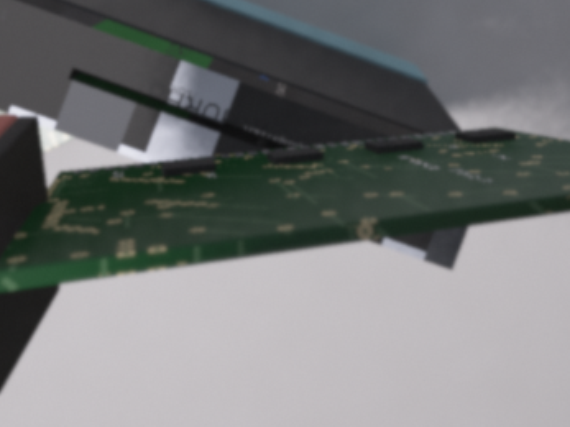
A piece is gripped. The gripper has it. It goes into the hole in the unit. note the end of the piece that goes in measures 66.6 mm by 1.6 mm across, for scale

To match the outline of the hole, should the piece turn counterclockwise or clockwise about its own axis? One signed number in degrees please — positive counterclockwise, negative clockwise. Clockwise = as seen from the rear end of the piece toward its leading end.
-23
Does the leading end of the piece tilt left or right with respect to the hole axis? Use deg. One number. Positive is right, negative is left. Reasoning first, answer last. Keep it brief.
Leading end at [294, 152]
50 mm back along its center line: [408, 216]
If it were straight, that would be at [290, 332]
The difference has a component of 106.3 px right
At about 11.43 px/mm, that's 106.3 / 11.43 = 9.3 mm
Its rear end leans asin(9.3 / 50) = 11° that way, so its leading end points left
Answer: -11
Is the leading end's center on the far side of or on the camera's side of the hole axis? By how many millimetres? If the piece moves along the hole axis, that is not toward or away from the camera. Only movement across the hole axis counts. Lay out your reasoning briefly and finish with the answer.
Leading end at [294, 152], hole at [257, 140]
Gap along the axis ≈ 16.2 mm
Pushed straight in, it lands at [295, 123]
Its miss has a component of 19.9 px towards the camera
Scale that way ≈ 5.78 px/mm
Offset = 19.9 / 5.78 = 3.4 mm
Answer: 3.4 mm to the camera's side
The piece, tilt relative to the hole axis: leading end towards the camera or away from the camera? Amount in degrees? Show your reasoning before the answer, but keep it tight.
Leading end at [294, 152]
50 mm back along its center line: [408, 216]
If it were straight, that would be at [290, 332]
The difference has a component of 115.1 px towards the camera
At about 11.43 px/mm, that's 115.1 / 11.43 = 10.1 mm
Its rear end leans asin(10.1 / 50) = 12° that way, so its leading end points away from the camera
Answer: 12 degrees away
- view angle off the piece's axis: 13 degrees
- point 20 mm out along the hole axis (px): [249, 179]
